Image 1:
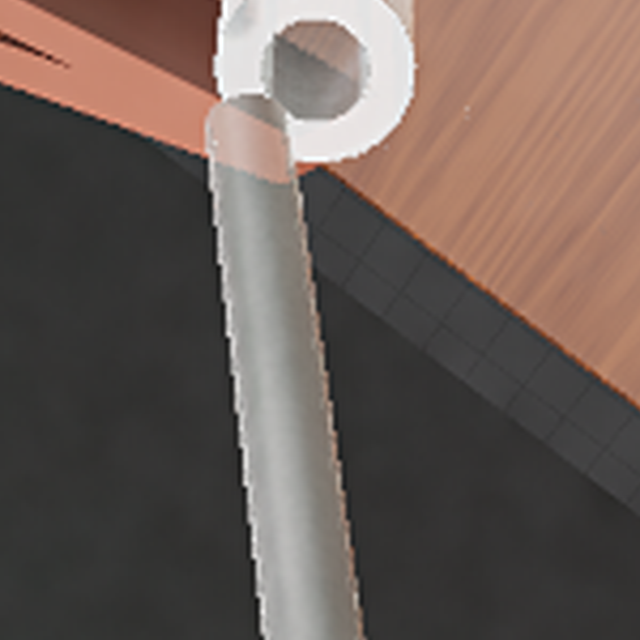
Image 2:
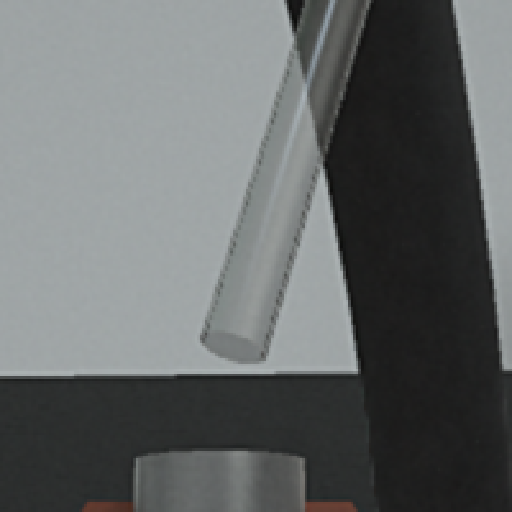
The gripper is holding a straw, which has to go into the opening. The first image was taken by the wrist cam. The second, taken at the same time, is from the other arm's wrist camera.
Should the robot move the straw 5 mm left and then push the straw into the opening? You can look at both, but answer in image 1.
Not yet. That move goes the wrong way. Swing the straw's tail end 9 degrees left and 18 degrees toward the camera, pivoting on its leading end. Move the straw 5 mm right. Then guide it straight in.
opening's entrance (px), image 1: (315, 71)
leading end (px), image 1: (247, 124)
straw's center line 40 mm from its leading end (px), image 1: (306, 583)
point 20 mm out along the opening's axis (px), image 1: (310, 196)
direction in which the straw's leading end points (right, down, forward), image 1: [-0.13, -0.84, 0.53]
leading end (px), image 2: (233, 347)
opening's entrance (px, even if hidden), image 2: (219, 461)
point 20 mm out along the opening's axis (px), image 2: (219, 245)
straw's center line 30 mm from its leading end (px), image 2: (315, 75)
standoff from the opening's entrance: 9 mm
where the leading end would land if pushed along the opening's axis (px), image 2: (233, 454)
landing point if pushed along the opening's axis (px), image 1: (252, 68)
